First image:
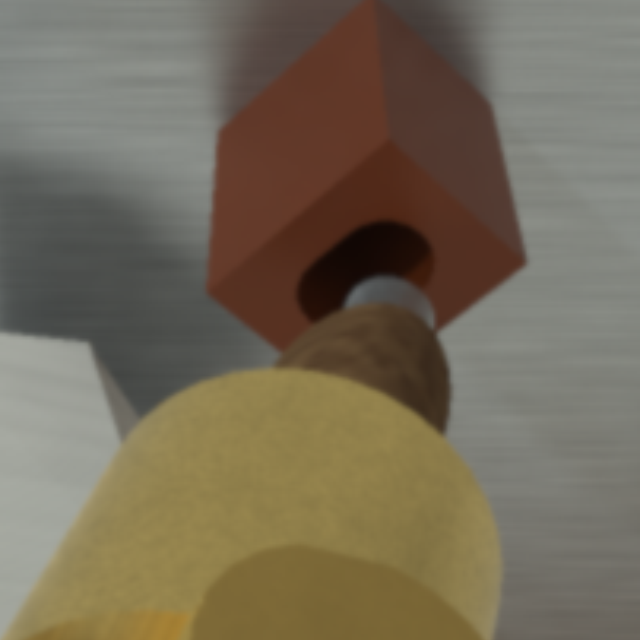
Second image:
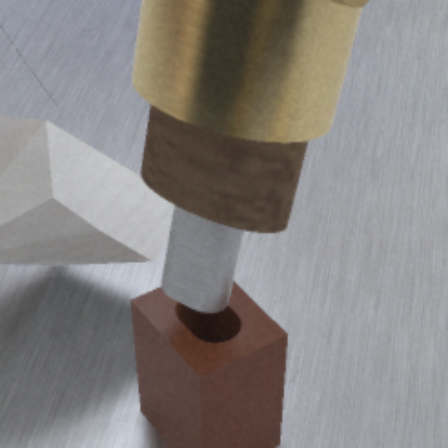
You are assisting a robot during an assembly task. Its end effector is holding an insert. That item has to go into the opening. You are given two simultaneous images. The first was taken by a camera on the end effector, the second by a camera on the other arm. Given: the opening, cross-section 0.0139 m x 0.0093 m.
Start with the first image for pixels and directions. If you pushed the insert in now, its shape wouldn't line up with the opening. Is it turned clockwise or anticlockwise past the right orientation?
It's turned anticlockwise past it.
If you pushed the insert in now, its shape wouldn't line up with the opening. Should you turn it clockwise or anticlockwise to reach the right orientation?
Turn it clockwise.
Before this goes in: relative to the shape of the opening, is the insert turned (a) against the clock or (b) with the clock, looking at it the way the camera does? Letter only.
a
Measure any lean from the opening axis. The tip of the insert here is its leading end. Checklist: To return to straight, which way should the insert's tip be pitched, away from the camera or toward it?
The tip should be pitched 9° toward the camera.
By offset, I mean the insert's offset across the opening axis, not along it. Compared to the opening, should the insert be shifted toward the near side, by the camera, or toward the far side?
Toward the near side, 2.3 mm.
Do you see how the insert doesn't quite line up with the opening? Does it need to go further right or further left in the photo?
It needs to go further left.
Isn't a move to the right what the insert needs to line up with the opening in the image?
No
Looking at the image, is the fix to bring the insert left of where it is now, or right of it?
The fix is to bring it left.
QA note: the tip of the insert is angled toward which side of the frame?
Right
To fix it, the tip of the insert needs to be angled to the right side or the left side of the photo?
It needs to be angled to the left side.
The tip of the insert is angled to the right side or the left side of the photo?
It is angled to the right side.
